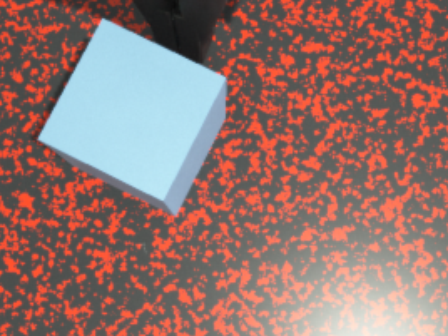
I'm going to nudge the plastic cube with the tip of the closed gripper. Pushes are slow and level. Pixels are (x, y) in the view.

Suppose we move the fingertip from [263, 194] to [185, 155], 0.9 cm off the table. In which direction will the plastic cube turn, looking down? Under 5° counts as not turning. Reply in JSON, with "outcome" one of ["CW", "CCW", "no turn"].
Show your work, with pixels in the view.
In the view, it goes mostly left.
The center of mass is at [142, 127]. Projected to the push's height, it's at [147, 136].
The push's line passes through the center of mass.
Pushing left, through the center of mass, slides it with almost no turn.
Answer: {"outcome": "no turn"}
